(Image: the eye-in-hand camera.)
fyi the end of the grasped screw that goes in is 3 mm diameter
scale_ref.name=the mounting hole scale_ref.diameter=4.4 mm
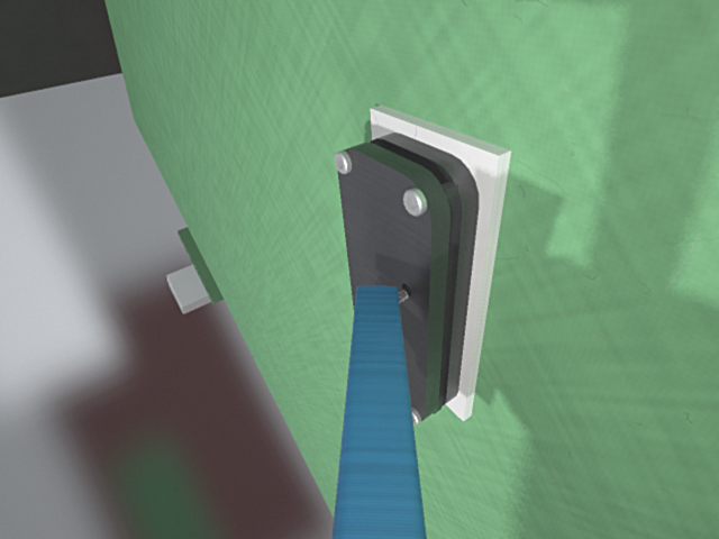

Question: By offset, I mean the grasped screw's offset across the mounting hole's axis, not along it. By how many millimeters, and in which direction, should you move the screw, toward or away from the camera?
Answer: 1.1 mm toward the camera

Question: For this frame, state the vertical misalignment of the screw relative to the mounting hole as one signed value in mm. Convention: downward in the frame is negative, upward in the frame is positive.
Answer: -0.9 mm
